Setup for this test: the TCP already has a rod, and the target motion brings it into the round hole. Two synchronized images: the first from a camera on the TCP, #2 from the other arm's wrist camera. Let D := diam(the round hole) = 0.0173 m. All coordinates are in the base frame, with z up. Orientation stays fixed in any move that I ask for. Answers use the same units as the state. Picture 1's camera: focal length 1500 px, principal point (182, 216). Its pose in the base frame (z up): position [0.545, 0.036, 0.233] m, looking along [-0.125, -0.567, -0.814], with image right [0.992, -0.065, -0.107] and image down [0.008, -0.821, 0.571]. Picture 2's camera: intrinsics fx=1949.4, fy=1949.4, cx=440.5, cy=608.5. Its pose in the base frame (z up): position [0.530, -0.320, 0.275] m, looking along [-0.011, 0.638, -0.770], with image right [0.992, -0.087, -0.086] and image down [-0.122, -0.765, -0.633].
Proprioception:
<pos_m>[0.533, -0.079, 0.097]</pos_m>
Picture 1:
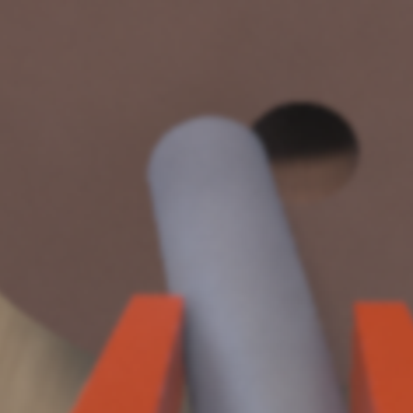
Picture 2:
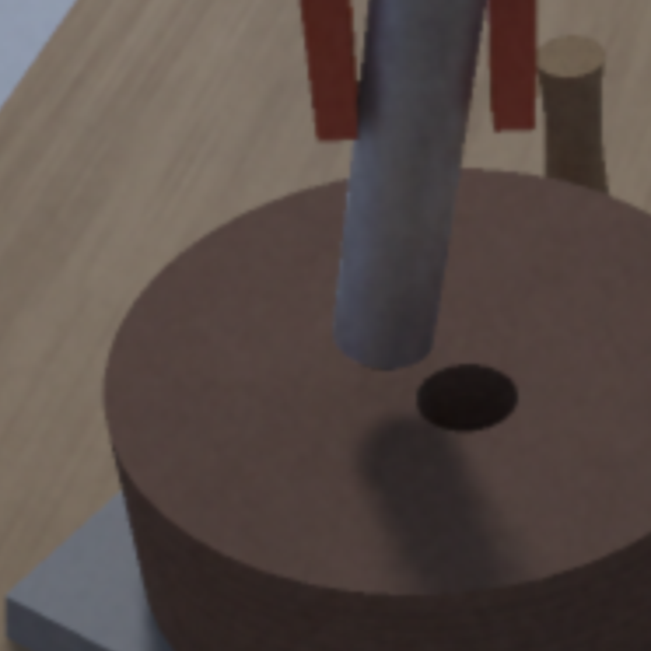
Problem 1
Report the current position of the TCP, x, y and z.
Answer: [0.533, -0.079, 0.097]
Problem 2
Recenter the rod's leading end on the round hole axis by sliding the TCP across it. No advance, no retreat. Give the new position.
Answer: [0.546, -0.083, 0.097]
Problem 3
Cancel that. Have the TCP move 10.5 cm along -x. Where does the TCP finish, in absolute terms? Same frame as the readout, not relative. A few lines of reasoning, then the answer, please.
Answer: Now at [0.533, -0.079, 0.097]
Move by [-0.105, 0.000, 0.000]
x: 0.533 - 0.105 = 0.428
y: -0.079 + 0.000 = -0.079
z: 0.097 + 0.000 = 0.097
Answer: [0.428, -0.079, 0.097]
